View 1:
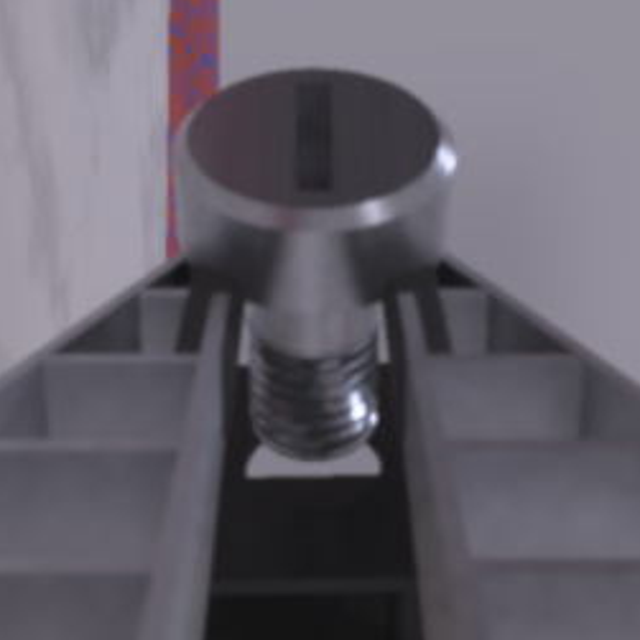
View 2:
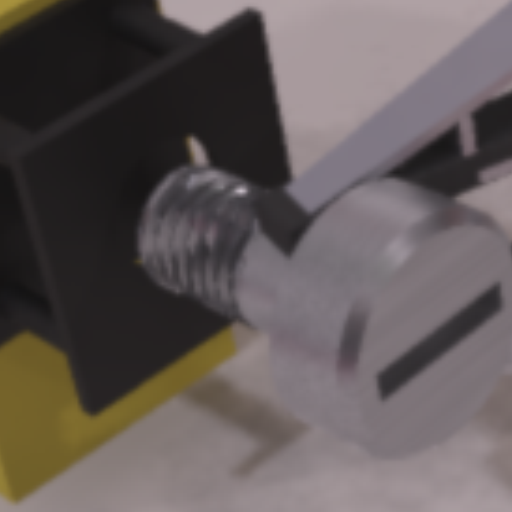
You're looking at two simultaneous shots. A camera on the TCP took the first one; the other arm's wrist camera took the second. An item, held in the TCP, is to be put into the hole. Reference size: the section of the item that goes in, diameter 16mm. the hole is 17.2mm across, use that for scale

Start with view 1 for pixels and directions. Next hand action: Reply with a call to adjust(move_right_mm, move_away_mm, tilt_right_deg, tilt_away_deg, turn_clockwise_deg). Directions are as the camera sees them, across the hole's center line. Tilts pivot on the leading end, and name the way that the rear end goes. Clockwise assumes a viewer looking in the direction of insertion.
adjust(-0.3, -2.1, -2, 2, 0)
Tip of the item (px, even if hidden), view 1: (313, 419)
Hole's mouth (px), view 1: (312, 459)
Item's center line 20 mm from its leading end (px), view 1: (313, 297)
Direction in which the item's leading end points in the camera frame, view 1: [0.00, 0.78, 0.63]
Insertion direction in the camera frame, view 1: [0.03, 0.80, 0.60]
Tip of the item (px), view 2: (183, 224)
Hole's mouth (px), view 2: (169, 203)
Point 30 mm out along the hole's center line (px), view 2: (337, 292)
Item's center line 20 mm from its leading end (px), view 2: (299, 276)
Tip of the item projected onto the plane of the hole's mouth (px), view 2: (156, 210)
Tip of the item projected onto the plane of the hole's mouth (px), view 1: (314, 448)
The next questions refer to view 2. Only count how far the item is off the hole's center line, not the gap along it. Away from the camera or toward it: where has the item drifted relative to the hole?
Toward it
